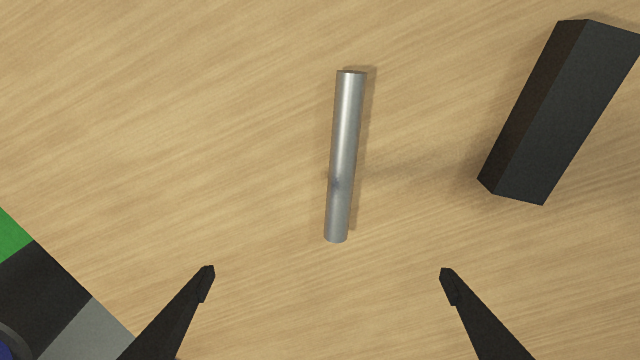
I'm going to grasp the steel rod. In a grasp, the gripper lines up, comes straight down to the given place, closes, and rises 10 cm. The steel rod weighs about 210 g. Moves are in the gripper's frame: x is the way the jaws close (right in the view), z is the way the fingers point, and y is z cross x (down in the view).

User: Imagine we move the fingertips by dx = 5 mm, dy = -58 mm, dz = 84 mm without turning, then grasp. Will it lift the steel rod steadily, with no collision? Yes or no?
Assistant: Yes

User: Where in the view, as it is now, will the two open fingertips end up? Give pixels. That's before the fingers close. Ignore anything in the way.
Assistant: (255, 95) and (417, 95)
